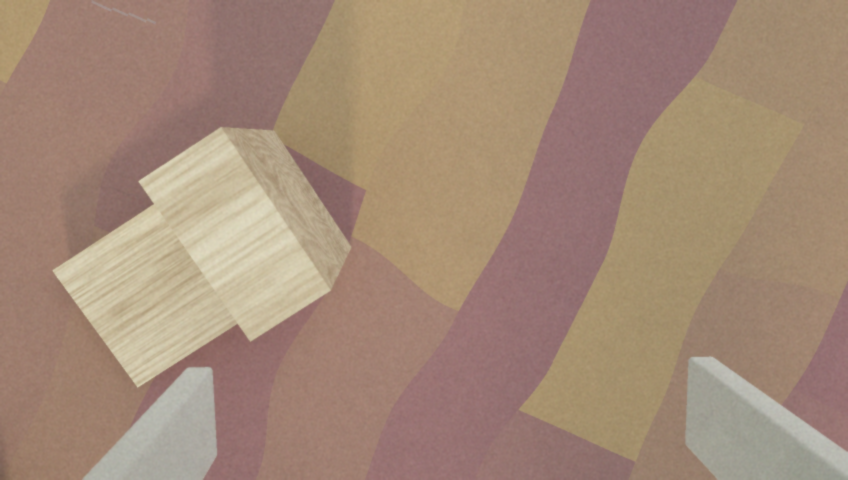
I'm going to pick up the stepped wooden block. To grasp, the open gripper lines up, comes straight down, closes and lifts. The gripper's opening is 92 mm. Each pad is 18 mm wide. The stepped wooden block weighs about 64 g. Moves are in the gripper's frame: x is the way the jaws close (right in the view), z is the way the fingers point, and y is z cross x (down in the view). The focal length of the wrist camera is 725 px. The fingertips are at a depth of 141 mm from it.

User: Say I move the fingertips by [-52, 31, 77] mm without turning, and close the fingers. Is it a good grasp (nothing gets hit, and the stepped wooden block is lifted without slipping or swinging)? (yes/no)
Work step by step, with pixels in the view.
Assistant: Open fingertips: [111, 421] and [415, 414]
Their height above the table: 30 mm
Way in: clear.
Between the pads: nothing. They close 18 mm short of it.
Answer: no

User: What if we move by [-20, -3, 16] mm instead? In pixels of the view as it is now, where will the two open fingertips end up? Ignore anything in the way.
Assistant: [141, 374] and [568, 365]

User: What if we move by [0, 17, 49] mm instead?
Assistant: [266, 406] and [613, 398]

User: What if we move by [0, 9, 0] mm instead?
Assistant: [217, 456] and [685, 445]
